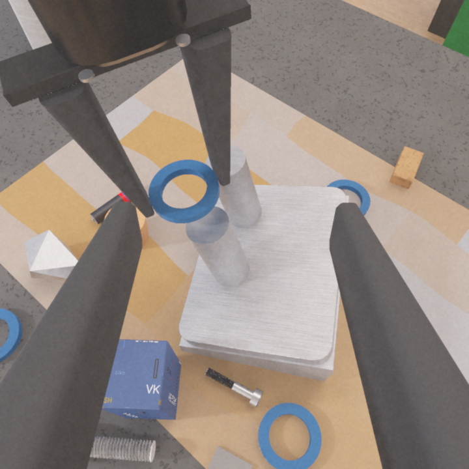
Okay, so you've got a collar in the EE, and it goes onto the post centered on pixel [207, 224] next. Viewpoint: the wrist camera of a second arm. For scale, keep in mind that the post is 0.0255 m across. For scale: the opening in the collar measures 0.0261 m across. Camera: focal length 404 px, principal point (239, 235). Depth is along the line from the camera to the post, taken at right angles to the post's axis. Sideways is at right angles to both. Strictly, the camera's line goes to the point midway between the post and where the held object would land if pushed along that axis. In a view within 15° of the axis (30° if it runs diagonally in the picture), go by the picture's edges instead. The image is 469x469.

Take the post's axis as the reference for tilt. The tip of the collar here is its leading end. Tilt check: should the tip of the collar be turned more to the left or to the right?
right

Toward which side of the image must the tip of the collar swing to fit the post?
Right

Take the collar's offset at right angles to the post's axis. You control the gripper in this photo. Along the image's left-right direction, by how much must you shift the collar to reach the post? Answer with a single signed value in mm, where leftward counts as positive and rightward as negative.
-2.4 mm

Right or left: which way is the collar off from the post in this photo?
It's off to the left.

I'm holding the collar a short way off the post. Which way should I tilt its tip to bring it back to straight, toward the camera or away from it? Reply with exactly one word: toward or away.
toward

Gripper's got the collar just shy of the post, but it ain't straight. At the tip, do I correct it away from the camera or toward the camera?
Toward

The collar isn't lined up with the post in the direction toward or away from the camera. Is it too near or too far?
Too far

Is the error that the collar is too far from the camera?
Yes

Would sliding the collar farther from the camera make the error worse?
Yes
